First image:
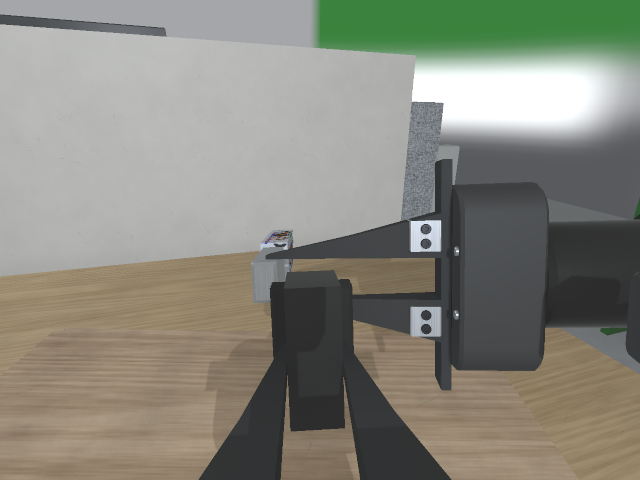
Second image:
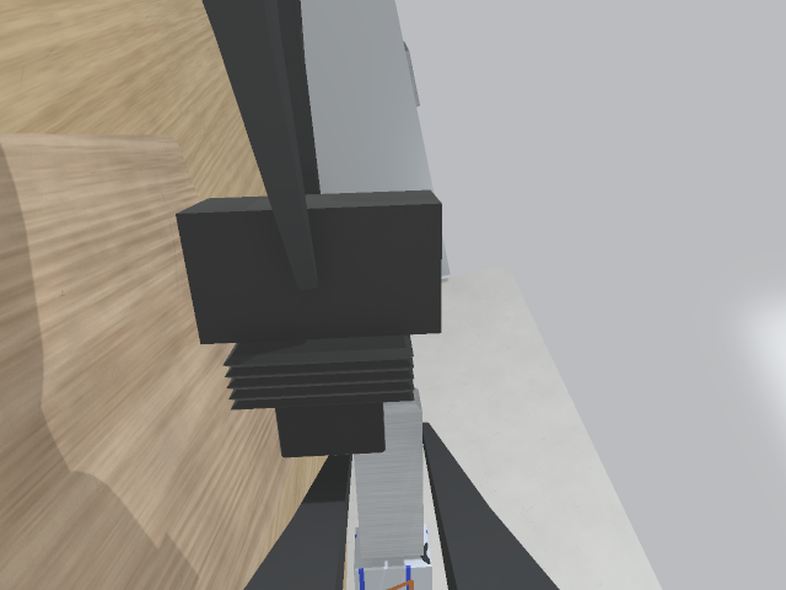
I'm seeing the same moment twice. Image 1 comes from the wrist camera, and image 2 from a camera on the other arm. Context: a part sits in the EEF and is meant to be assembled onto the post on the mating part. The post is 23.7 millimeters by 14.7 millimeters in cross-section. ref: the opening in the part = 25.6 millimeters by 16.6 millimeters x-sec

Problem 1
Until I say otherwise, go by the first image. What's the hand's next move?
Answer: Move the part 28 mm left and 9 mm to the near side. Then push it straight on.
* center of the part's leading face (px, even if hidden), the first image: [311, 309]
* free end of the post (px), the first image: [264, 283]
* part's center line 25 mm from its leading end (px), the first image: [312, 324]
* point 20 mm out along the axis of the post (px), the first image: [260, 292]
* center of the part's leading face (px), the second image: [335, 433]
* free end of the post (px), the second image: [385, 396]
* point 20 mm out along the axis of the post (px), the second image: [383, 343]
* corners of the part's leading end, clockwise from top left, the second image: [291, 416], [384, 411], [385, 453], [280, 458]
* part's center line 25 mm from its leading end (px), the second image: [329, 356]
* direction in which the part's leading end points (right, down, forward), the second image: [0.03, 0.94, 0.35]
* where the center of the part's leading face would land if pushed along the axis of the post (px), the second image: [336, 446]
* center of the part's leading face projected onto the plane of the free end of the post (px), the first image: [311, 307]
